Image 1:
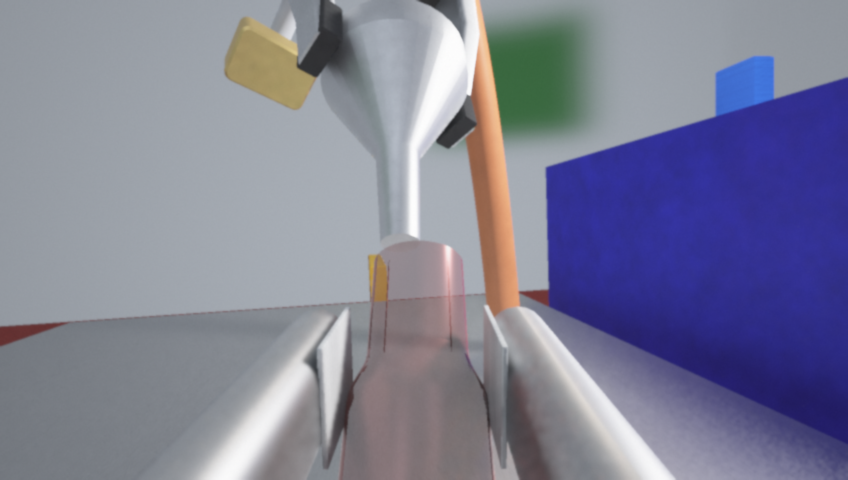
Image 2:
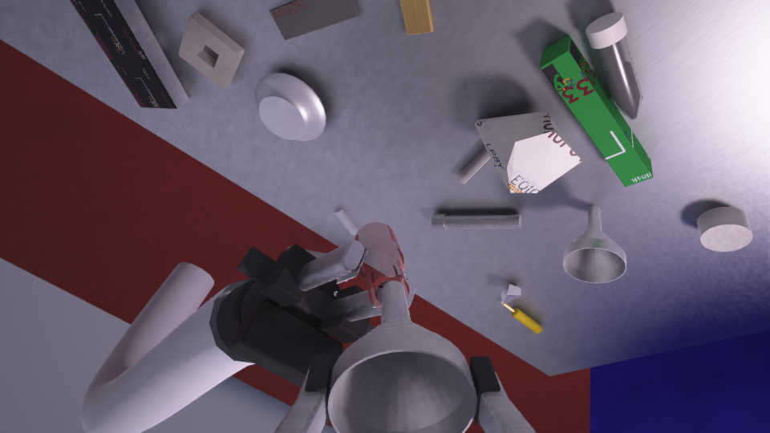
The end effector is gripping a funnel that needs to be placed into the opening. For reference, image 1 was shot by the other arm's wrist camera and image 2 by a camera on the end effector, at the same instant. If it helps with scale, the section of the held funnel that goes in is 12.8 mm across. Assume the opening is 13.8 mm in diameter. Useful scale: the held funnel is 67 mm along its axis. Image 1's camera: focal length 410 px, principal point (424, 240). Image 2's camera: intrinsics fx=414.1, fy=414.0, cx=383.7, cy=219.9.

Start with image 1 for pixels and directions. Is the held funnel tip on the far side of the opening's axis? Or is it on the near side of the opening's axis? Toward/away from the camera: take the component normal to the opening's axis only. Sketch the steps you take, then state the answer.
Image 1: tip at (400, 243), opening at (418, 265)
Image 2: tip at (393, 289), opening at (389, 292)
Let g be the gap along the axis, d the offset away from image 1's camera, and s the offset to the right in image 1
s ≈ -4.6 mm
In image 1 it looks 5.6 mm out along the axis: 0.86 g - 0.52 d - 0.01 s = 5.6
In image 2 it looks 2.2 mm across the axis (right is positive): 0.77 d + 0.63 s = 2.2
Solving: g = 10.5 mm, d = 6.6 mm
Final answer: Far side

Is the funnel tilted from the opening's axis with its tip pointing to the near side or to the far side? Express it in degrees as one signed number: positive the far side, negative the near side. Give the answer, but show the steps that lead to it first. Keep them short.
Tip at (400, 243)
50 mm back along its center line: (396, 104)
If it were straight, that would be at (405, 116)
The difference has a component of 12.6 px to the near side
At about 2.58 px/mm, that's 12.6 / 2.58 = 4.9 mm
Its rear end leans asin(4.9 / 50) = 6° that way, so its tip points to the far side
Final answer: 6
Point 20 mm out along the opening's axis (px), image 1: (419, 198)
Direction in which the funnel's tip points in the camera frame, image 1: [0.05, 0.87, -0.48]
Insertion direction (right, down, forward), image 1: [0.00, 0.82, -0.57]
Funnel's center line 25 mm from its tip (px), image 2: (396, 324)
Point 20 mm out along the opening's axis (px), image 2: (395, 316)
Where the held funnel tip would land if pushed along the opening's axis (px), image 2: (390, 278)
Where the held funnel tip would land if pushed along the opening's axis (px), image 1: (398, 279)

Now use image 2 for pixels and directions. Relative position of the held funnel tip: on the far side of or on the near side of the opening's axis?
Near side

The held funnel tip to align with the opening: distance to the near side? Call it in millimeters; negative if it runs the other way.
-7.7
